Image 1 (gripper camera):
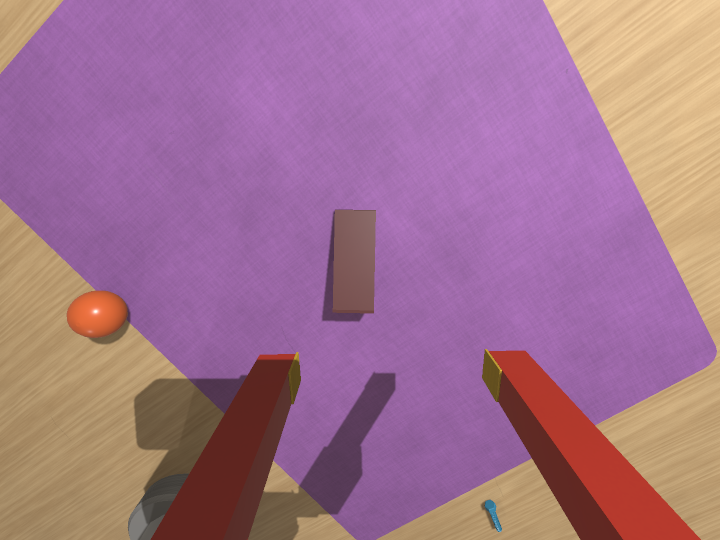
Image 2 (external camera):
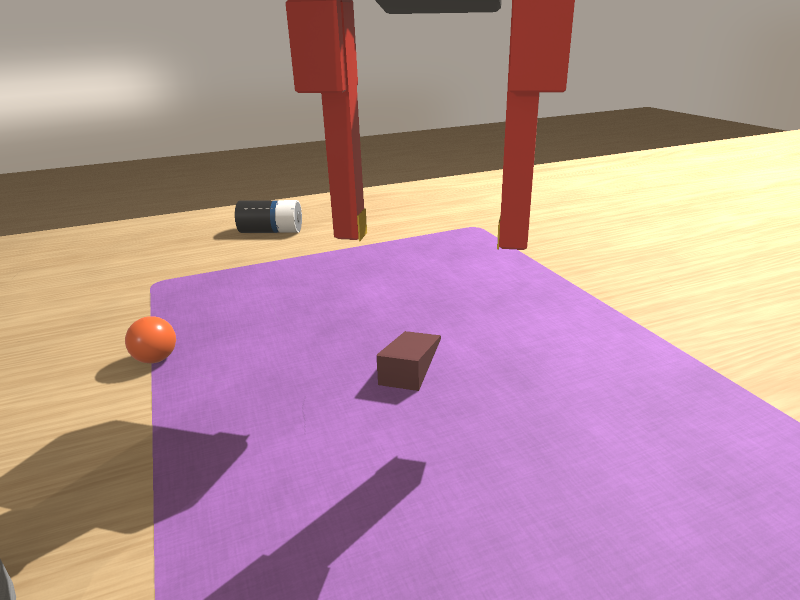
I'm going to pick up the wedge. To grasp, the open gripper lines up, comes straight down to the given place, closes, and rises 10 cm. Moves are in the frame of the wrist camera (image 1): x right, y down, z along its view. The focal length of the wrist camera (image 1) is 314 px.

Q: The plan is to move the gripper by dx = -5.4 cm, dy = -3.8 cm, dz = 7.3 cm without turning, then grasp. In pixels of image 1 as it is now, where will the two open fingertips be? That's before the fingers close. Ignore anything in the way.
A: (235, 270) and (350, 267)

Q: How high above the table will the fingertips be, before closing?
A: 1.1 cm

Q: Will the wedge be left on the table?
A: Yes.
